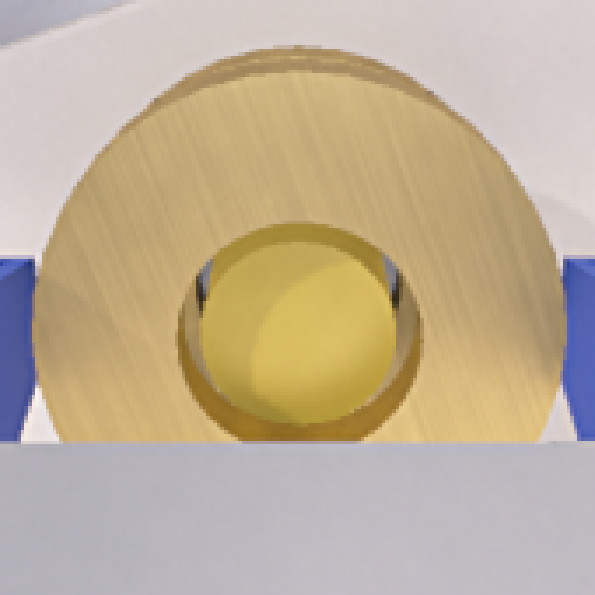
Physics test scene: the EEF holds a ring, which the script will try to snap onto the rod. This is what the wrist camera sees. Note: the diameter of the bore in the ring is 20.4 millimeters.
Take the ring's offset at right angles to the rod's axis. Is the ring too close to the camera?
Yes.
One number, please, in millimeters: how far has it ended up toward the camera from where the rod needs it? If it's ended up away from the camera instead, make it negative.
+2.5 mm
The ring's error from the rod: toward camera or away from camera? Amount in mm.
Toward camera, 2.5 mm.
